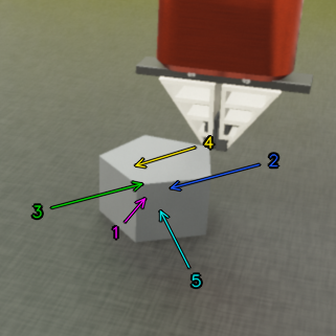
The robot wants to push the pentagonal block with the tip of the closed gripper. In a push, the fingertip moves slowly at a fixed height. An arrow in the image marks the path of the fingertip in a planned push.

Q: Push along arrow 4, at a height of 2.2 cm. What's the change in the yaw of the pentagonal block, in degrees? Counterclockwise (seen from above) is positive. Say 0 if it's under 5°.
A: 18
